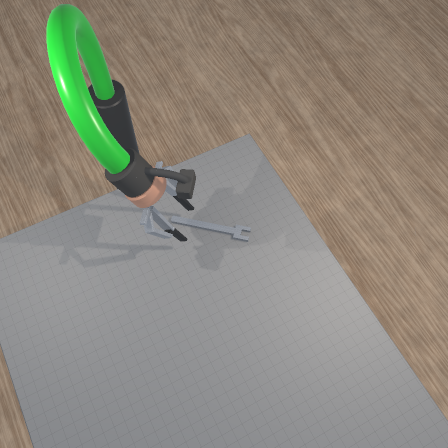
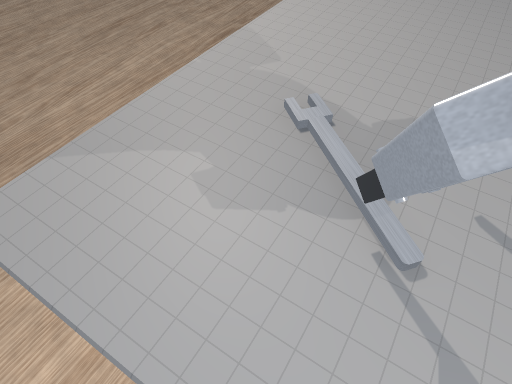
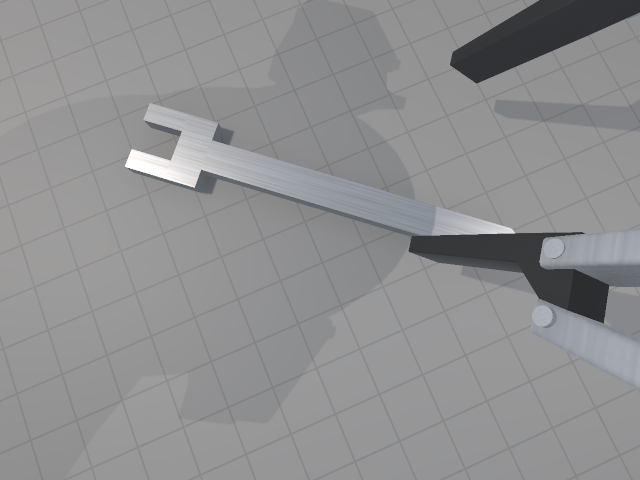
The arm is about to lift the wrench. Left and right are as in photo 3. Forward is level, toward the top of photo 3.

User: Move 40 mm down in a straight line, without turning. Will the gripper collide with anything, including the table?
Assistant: Yes.
